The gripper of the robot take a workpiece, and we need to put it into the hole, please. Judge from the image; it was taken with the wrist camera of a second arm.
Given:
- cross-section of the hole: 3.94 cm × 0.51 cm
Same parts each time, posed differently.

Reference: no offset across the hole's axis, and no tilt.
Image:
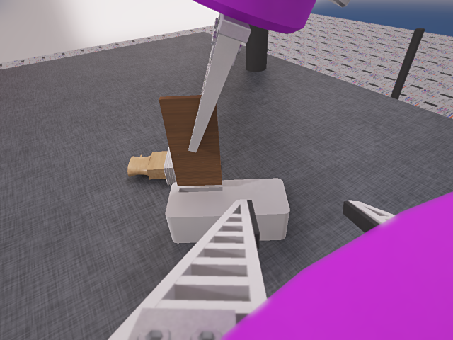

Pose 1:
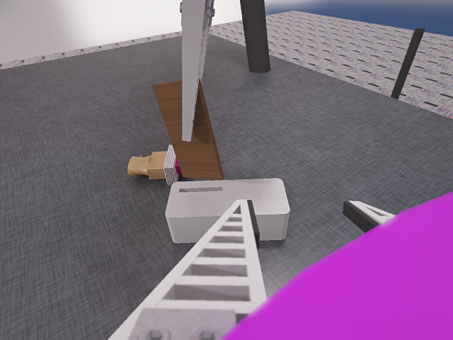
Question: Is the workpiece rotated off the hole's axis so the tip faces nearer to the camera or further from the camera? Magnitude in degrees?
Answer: 10° nearer

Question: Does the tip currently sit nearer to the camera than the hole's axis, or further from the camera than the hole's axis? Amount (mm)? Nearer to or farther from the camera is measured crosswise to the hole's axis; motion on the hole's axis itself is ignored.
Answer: 1.9 mm nearer

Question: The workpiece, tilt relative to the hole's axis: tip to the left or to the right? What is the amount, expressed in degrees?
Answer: 8° right
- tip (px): (203, 177)
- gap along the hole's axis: 15.7 mm

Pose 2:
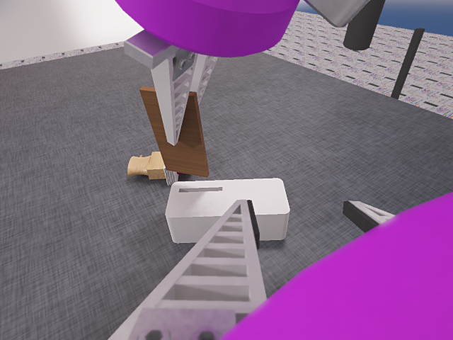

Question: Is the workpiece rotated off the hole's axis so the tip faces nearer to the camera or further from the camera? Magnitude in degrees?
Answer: 9° further

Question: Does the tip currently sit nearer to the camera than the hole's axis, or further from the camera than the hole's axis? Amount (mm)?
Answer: 8.9 mm further

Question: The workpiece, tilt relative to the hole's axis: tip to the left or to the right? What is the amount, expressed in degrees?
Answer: 2° right
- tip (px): (187, 172)
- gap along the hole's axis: 15.3 mm
